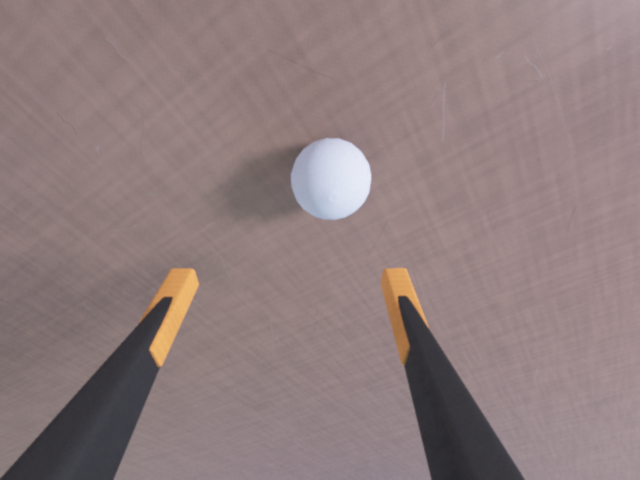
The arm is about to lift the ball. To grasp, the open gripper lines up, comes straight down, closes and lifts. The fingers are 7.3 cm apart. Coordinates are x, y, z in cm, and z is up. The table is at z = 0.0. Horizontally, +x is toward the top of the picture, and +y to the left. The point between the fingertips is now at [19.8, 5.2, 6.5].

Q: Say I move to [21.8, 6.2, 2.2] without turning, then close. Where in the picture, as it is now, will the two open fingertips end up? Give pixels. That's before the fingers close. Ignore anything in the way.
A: [194, 184] and [348, 185]

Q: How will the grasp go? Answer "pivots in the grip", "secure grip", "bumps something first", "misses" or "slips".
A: bumps something first

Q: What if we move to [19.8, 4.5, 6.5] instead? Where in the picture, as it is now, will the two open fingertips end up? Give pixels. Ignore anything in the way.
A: [215, 276] and [398, 276]

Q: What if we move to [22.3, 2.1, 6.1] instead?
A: [269, 217] and [470, 217]

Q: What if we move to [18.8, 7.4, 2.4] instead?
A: [183, 238] and [322, 238]

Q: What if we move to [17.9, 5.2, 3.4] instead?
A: [225, 263] and [366, 263]

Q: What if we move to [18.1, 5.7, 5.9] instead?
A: [198, 295] and [362, 295]

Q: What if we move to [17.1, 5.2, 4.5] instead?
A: [222, 289] and [367, 289]

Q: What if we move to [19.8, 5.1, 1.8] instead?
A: [228, 215] and [366, 216]

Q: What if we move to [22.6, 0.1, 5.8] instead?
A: [324, 203] and [524, 203]
